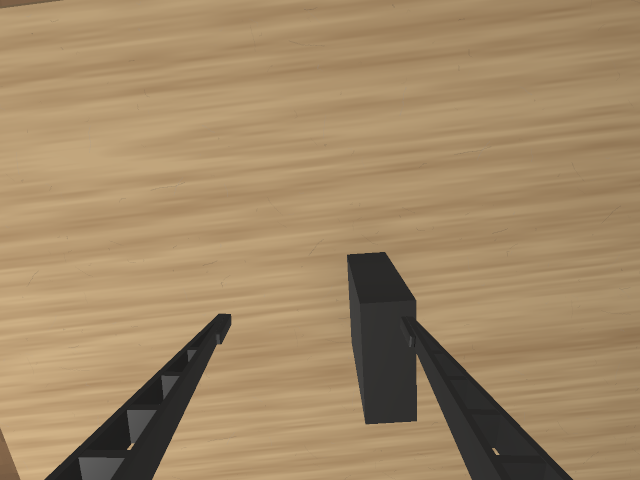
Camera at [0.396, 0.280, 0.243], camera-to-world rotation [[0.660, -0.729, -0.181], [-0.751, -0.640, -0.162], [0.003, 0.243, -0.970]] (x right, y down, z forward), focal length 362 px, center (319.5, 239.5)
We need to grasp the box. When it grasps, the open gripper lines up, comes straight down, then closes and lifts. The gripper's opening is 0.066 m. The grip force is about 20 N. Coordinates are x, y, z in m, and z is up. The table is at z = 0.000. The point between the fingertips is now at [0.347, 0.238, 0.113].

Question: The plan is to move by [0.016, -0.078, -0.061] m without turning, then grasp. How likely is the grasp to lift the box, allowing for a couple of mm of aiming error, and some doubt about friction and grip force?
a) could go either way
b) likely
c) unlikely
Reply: c
